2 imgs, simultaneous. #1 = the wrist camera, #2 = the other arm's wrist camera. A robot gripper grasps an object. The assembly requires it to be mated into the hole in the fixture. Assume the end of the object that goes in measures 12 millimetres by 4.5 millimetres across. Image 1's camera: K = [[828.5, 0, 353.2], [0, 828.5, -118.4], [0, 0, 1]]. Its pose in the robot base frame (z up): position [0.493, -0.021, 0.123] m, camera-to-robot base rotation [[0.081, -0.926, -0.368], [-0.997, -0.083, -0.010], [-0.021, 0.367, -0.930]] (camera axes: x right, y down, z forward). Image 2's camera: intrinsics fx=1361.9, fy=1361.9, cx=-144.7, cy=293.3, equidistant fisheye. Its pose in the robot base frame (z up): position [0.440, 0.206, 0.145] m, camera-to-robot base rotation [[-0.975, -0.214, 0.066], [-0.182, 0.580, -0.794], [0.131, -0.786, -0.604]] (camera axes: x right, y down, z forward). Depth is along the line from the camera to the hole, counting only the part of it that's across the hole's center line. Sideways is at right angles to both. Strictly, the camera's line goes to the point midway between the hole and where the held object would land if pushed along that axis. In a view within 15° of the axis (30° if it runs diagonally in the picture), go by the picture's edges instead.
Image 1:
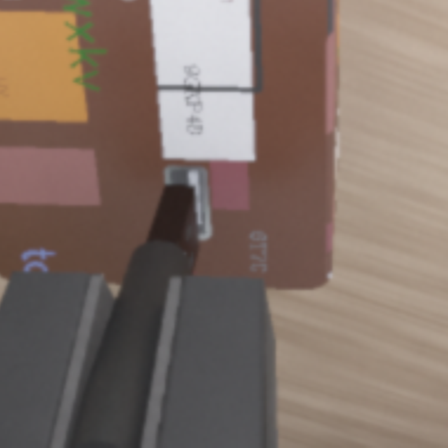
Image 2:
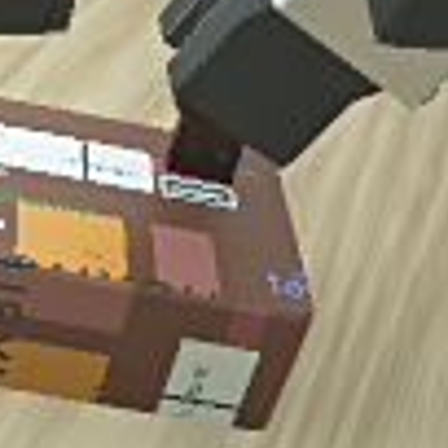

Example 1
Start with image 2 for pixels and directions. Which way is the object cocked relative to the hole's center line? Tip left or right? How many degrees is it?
0°

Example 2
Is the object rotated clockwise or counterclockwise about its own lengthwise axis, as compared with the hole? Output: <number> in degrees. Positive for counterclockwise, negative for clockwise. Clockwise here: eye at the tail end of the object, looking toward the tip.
0
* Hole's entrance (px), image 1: (188, 202)
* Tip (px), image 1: (182, 215)
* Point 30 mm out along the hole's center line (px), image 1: (135, 389)
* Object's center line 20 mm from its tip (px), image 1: (147, 336)
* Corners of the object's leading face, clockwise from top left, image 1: (164, 182), (195, 183), (200, 247), (170, 246)
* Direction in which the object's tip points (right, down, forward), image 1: [0.02, -0.37, 0.93]
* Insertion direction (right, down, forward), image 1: [0.02, -0.37, 0.93]
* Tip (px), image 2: (198, 173)
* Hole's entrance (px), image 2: (198, 191)
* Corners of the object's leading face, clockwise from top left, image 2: (164, 159), (228, 172), (231, 186), (166, 173)
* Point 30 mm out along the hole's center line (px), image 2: (244, 42)
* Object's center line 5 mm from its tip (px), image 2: (205, 149)
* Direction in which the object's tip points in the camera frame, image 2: [-0.13, 0.78, 0.61]
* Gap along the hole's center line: 4 mm
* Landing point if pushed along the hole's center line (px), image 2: (192, 190)
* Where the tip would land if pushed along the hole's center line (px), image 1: (188, 197)
